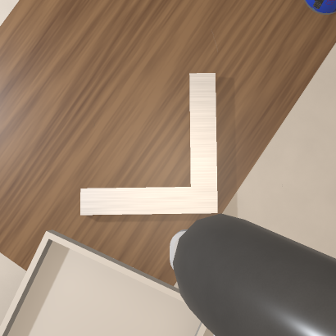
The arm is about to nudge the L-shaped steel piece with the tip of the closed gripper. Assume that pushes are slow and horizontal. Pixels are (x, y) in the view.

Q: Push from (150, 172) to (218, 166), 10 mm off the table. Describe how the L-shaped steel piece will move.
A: It slides along with almost no turn.

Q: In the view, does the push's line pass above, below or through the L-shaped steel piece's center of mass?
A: Through it

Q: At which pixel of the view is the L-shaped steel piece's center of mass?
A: (174, 168)
